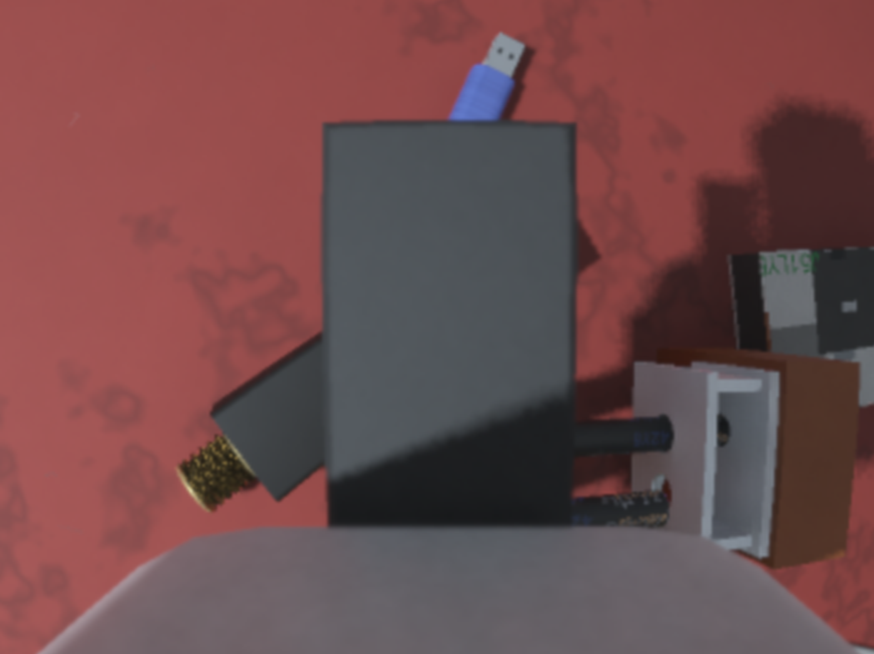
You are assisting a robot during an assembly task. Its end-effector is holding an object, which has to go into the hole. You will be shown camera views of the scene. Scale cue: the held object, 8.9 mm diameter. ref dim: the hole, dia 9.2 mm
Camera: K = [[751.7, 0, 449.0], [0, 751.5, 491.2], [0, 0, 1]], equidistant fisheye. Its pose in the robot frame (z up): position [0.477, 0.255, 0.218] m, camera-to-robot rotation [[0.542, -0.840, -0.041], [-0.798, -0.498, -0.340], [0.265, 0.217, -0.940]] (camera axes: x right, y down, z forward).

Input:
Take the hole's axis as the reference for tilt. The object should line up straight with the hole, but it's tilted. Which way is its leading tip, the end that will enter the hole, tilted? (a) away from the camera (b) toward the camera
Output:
b
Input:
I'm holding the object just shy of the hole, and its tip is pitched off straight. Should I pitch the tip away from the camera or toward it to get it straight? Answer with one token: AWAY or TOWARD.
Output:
AWAY
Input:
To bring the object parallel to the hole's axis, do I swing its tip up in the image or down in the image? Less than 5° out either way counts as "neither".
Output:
neither
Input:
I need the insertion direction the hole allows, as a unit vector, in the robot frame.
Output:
[0.58, -0.81, 0.00]
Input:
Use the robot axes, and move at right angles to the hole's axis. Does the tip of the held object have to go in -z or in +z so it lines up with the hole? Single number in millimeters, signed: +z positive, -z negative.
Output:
-13.0
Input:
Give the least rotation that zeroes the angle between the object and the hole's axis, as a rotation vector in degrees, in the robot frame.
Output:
[5, 4, -1]
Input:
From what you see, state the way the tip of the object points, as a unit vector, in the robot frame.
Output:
[0.60, -0.79, 0.12]
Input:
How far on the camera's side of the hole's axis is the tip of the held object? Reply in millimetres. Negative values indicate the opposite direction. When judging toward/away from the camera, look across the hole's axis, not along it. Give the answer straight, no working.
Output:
12.4
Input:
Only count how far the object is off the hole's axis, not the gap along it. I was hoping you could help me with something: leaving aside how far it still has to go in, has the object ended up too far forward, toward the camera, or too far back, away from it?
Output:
forward
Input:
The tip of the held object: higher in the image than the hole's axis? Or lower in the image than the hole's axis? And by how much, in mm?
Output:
Lower, 3.7 mm
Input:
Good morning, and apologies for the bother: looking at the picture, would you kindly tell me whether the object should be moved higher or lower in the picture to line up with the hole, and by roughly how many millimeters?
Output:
Higher, by 3.7 mm
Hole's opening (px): (661, 493)
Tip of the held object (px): (663, 508)
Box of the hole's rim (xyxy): [652, 475, 670, 510]
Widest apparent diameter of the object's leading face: 31 px
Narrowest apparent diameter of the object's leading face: 12 px
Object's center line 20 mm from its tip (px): (584, 515)
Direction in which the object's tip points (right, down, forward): [0.99, -0.08, 0.13]
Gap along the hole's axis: 7.3 mm
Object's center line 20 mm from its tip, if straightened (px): (588, 516)
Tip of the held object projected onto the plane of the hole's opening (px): (688, 505)
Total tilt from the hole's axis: 6.9°
